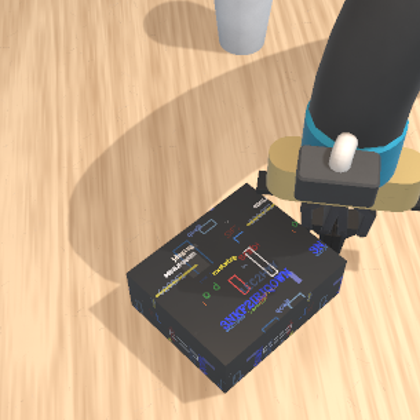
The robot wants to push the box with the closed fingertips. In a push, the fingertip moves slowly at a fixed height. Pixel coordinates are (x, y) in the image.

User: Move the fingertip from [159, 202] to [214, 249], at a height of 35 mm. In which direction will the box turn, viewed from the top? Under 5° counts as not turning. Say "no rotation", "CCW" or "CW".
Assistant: no rotation
